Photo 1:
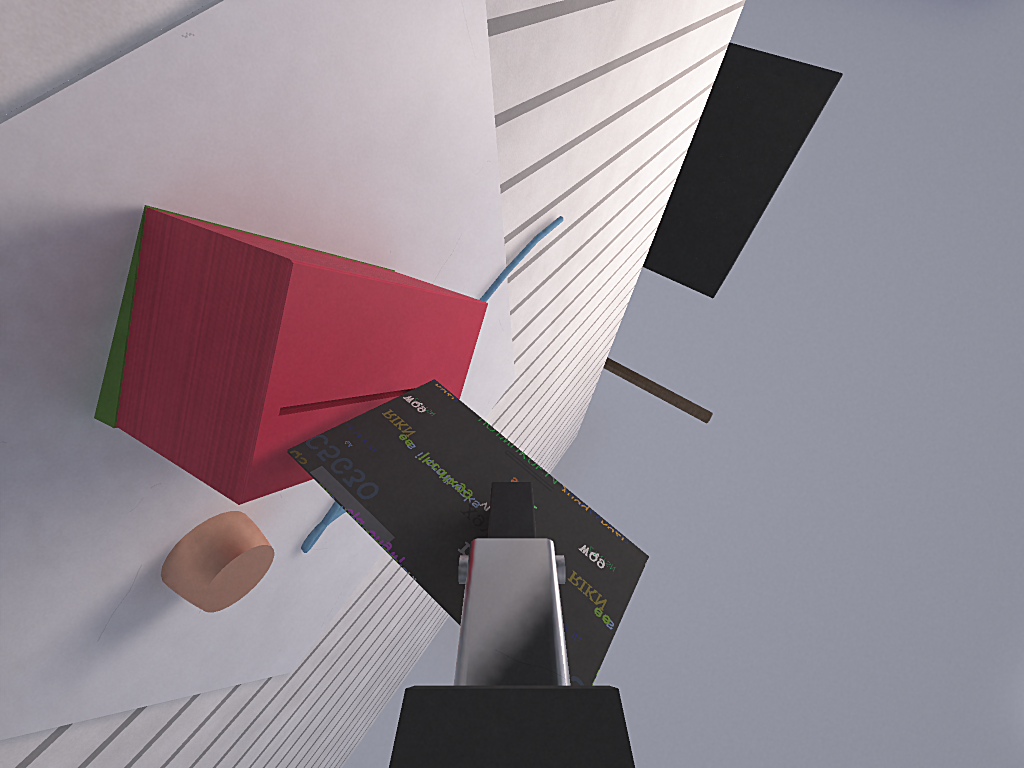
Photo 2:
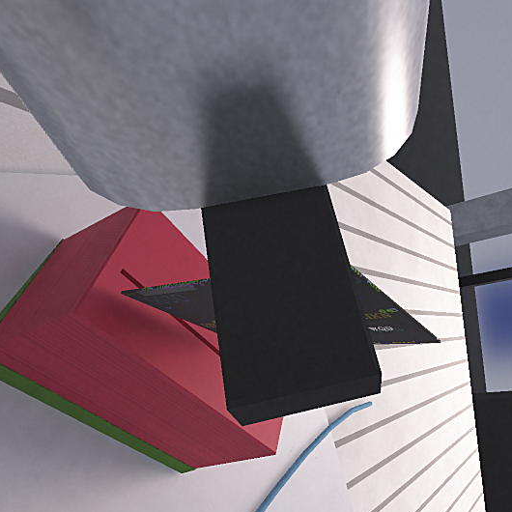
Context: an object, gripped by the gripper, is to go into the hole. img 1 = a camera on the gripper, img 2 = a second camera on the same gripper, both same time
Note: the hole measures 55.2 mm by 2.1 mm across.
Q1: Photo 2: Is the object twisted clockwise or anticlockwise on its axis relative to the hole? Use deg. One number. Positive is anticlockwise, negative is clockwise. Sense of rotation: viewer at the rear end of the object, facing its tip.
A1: 18

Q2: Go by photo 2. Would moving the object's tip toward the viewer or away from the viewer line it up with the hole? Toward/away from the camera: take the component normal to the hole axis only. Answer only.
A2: away

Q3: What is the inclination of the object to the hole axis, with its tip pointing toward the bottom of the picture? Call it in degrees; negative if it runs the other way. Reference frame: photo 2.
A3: -9

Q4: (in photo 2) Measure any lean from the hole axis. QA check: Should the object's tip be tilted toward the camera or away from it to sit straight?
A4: The tip should be tilted 13° toward the camera.

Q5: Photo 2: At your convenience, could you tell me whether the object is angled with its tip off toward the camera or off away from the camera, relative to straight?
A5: Away

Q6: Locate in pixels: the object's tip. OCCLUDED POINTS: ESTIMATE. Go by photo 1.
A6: (372, 409)

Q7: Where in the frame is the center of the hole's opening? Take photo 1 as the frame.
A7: (359, 399)

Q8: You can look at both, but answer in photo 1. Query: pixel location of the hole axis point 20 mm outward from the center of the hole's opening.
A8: (415, 425)

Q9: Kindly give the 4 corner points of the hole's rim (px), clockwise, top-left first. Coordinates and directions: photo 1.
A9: (281, 407), (414, 388), (412, 393), (279, 415)

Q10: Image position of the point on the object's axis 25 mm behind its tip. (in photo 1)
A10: (434, 465)

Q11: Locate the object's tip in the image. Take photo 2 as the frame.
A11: (193, 322)

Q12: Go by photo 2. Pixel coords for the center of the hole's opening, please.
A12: (184, 323)

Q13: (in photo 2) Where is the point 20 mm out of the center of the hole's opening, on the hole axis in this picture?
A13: (225, 309)

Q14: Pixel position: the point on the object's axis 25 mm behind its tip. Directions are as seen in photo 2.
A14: (240, 319)

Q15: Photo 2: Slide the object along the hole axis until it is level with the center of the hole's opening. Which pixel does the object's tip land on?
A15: (183, 326)

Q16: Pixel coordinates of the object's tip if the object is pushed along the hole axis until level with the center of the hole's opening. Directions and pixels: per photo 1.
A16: (359, 403)

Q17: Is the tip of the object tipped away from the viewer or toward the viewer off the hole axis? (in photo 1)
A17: toward
